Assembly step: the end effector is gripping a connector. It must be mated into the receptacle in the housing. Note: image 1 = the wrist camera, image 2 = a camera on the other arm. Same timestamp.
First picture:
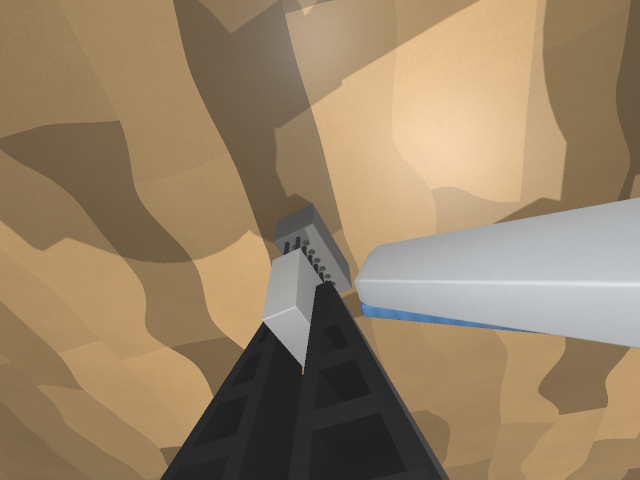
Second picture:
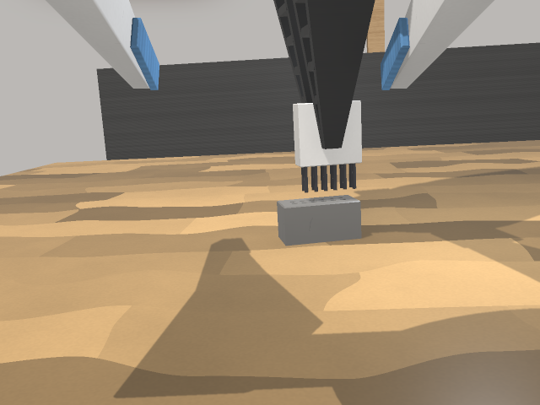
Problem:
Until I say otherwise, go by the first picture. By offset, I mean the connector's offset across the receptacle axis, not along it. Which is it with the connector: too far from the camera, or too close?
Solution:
Too close to the camera, 3.8 mm.
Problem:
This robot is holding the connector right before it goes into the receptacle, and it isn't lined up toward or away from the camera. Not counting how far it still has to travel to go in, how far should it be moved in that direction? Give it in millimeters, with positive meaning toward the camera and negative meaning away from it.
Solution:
-3.8 mm
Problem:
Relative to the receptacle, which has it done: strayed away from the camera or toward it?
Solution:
toward
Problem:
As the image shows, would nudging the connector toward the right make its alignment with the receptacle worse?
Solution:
No
